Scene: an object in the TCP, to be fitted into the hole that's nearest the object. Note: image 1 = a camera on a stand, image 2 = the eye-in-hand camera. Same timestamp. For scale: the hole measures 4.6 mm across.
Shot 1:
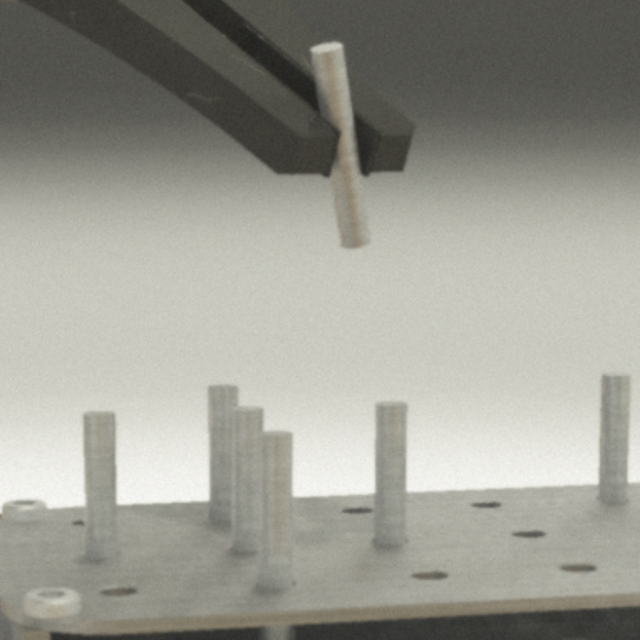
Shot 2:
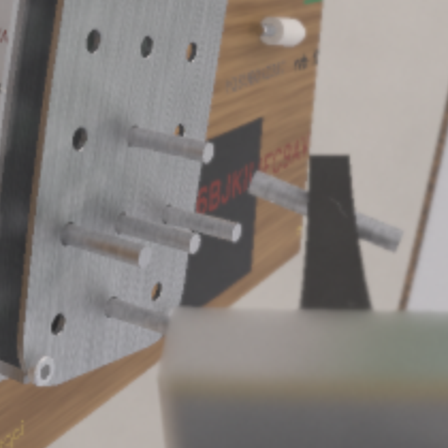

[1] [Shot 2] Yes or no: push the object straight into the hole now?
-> No. Swing the object's back end 9 degrees toward the top of the picture and 15 degrees toward the viewer, pivoting on its leading end. Then slide it straight in.
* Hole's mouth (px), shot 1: [356, 510]
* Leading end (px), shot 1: [355, 243]
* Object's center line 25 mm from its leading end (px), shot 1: [329, 68]
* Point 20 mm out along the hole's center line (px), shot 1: [357, 371]
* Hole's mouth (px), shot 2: [80, 138]
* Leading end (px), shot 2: [253, 181]
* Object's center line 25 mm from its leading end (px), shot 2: [384, 236]
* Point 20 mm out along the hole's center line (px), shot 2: [165, 159]
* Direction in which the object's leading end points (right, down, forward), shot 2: [-0.92, -0.38, 0.12]
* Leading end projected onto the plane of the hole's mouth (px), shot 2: [81, 141]
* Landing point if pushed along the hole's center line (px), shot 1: [354, 510]
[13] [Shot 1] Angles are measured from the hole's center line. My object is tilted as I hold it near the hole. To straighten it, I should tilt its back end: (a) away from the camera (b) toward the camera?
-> a
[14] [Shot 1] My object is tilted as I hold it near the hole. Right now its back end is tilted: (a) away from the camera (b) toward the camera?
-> b
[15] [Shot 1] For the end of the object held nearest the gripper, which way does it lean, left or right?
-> left
